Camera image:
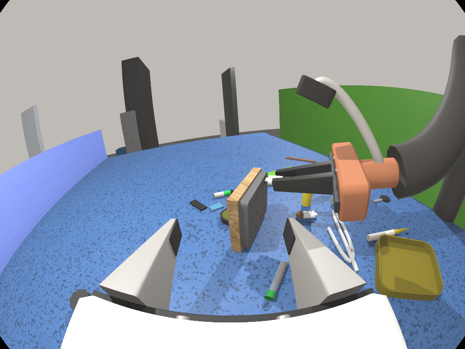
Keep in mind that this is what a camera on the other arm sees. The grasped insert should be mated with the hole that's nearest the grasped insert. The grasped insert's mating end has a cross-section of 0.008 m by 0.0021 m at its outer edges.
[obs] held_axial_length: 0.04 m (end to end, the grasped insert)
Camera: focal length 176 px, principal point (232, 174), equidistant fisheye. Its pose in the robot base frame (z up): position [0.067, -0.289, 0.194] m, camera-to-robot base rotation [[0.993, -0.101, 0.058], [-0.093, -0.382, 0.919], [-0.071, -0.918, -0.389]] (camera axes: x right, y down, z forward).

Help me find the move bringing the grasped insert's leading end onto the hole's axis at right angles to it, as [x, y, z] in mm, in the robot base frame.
[1.6, 3.0, -7.9]
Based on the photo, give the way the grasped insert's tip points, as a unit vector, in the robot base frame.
[-0.82, 0.56, -0.08]
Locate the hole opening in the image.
(264, 183)
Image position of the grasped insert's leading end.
(265, 179)
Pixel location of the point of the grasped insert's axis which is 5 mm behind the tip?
(268, 179)
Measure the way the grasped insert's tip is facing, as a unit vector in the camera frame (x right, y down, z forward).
[-0.86, -0.06, 0.50]
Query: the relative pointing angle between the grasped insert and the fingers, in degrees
7°
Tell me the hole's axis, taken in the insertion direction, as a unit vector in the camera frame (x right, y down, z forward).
[-0.92, -0.09, 0.39]
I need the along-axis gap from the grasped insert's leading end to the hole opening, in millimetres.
2.0 mm
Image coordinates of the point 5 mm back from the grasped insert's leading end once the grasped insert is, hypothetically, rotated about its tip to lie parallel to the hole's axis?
(268, 179)
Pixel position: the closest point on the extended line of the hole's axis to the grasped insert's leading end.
(266, 183)
